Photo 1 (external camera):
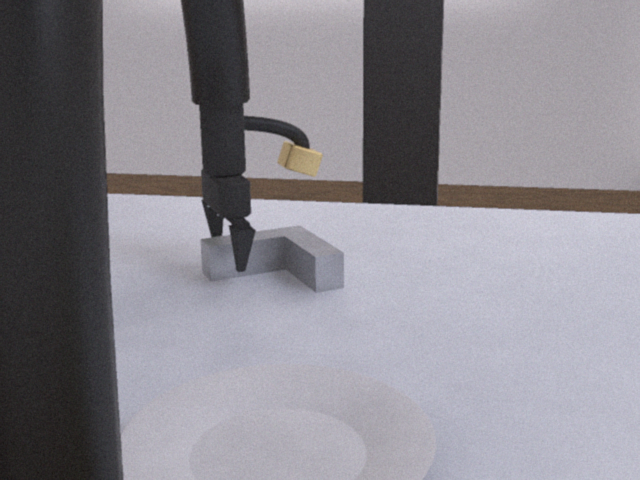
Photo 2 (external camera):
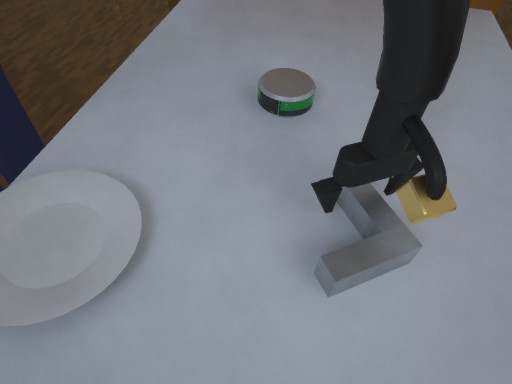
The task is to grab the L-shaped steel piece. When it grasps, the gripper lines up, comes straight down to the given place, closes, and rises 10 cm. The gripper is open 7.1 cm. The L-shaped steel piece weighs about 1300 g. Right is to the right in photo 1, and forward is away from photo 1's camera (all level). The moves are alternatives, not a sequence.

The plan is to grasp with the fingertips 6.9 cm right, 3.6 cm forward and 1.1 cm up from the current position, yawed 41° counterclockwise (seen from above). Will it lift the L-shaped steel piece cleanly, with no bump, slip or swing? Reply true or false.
false

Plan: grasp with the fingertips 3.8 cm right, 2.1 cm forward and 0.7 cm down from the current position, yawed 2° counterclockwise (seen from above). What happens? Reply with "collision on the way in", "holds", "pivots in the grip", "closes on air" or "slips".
holds

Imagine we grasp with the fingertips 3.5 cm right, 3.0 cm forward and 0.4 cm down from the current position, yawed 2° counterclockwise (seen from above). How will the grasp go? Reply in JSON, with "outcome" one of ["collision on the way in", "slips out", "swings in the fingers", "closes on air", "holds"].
{"outcome": "holds"}

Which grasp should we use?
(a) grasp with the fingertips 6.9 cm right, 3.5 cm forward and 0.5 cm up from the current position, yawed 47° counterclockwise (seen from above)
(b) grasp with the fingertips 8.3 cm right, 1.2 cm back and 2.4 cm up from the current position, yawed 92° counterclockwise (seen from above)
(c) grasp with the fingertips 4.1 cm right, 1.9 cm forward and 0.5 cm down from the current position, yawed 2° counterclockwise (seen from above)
(c)
